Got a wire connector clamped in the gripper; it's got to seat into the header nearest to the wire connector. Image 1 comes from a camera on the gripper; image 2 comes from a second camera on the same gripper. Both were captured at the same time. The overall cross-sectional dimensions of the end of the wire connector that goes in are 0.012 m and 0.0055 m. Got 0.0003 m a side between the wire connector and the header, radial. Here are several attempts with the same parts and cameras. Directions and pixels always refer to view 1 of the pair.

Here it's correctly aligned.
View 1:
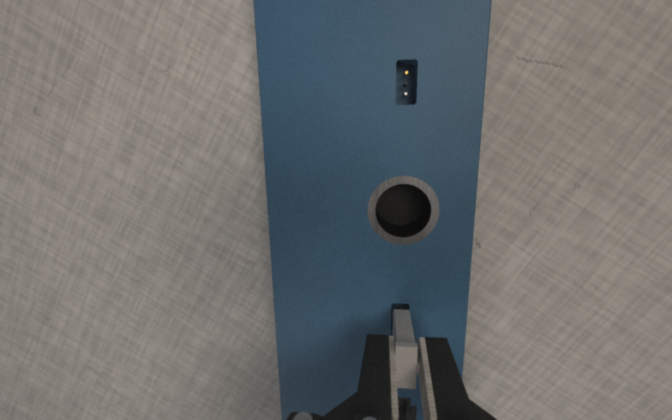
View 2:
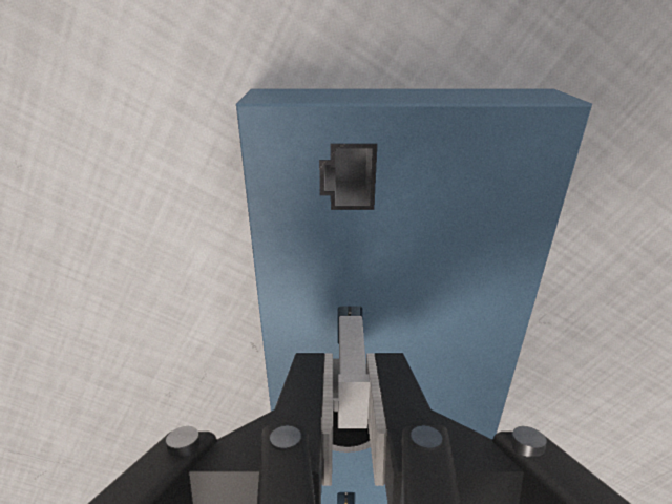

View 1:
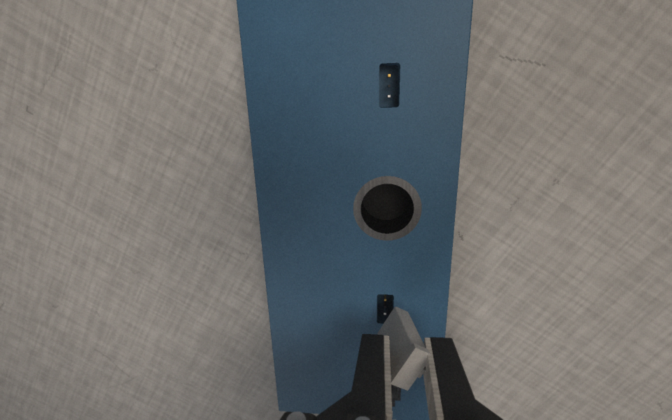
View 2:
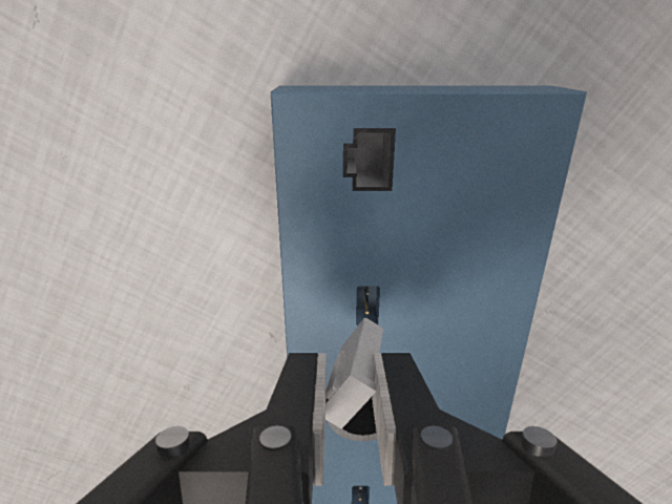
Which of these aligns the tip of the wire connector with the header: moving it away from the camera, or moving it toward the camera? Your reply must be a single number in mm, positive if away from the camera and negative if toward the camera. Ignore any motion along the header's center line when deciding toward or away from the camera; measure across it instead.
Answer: 2.1
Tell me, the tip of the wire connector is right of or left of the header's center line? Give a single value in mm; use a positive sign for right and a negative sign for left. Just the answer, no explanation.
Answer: 2.3
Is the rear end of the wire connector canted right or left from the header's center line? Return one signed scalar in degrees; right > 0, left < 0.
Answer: 12
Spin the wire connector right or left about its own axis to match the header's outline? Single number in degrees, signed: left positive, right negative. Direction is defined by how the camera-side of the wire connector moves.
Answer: 30
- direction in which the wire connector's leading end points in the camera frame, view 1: [-0.09, -0.31, 0.95]

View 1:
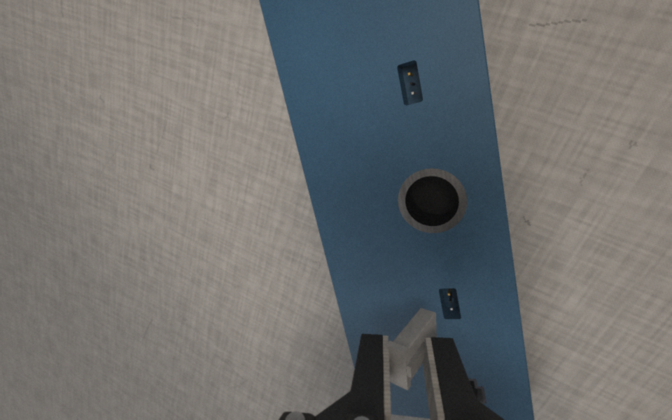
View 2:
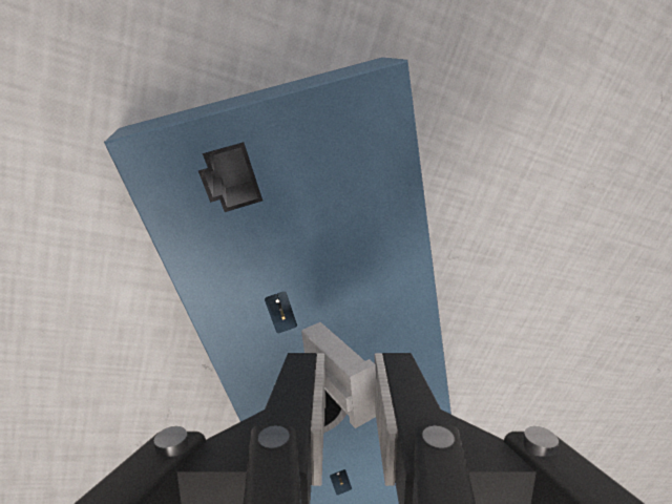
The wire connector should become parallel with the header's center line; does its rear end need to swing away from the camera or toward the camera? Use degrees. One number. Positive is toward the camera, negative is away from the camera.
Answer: 6
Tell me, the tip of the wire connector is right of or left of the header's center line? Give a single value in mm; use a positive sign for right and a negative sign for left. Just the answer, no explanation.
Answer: -5.7
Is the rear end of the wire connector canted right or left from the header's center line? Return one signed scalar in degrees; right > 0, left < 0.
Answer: -17
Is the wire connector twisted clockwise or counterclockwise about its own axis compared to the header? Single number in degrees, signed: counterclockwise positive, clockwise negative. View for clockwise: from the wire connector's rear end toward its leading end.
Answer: -9
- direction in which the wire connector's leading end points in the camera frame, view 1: [0.61, -0.33, 0.72]

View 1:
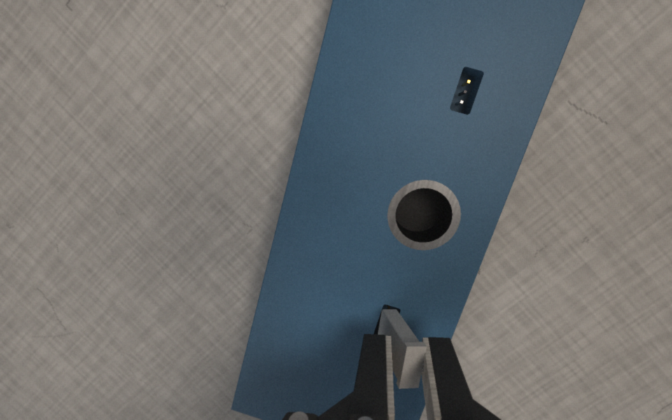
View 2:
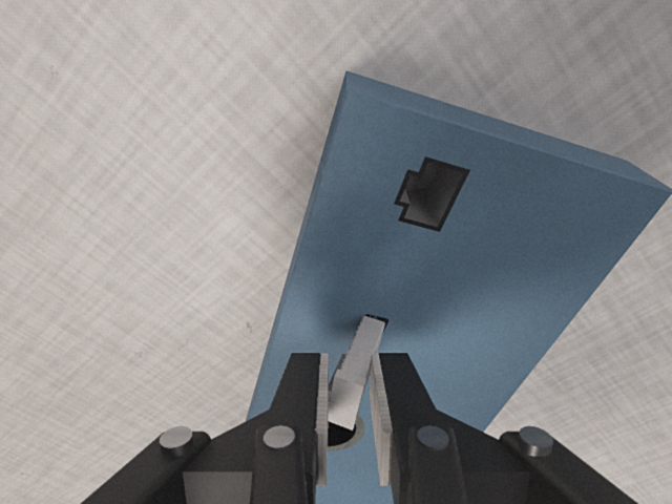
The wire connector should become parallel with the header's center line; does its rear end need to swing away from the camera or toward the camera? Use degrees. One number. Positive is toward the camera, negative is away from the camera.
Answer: 5
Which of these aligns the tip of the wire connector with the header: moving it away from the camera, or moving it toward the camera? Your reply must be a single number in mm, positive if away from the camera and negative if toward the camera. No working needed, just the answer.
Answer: -0.3
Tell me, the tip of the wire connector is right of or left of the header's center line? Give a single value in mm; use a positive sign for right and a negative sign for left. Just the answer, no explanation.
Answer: -0.1
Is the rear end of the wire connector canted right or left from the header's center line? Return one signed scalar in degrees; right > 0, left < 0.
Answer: 17
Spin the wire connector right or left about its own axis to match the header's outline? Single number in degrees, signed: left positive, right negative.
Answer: -9
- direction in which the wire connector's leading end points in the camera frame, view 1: [-0.20, -0.24, 0.95]

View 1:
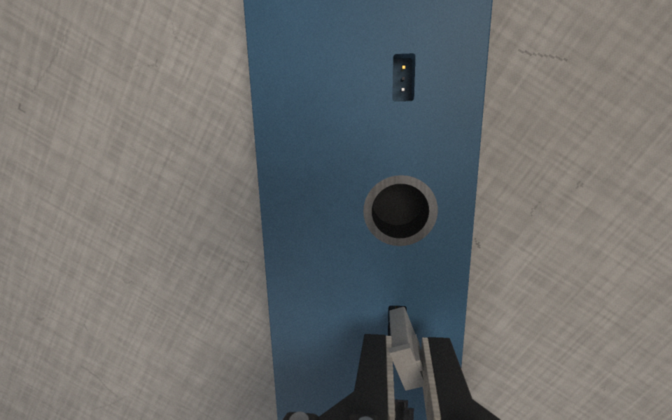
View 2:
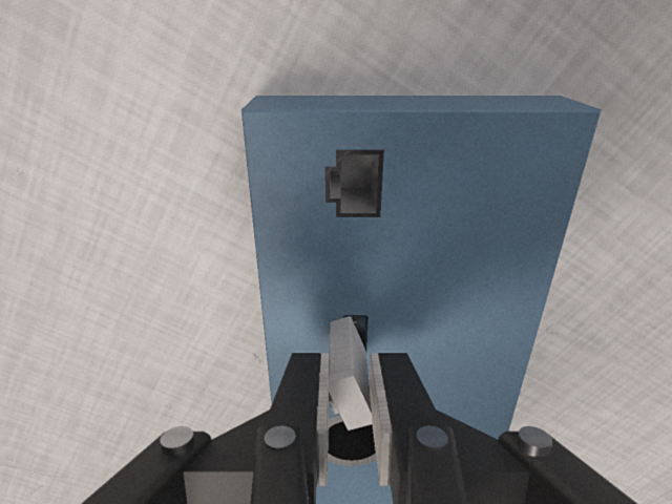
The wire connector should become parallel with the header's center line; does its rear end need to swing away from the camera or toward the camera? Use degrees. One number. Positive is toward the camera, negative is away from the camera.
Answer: 2
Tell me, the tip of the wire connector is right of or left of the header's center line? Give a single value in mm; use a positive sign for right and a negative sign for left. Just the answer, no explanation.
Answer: 1.7
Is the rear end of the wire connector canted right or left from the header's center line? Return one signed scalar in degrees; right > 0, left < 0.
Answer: 0
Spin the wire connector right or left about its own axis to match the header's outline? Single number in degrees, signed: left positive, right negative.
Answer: -21
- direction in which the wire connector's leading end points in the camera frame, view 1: [0.11, -0.30, 0.95]
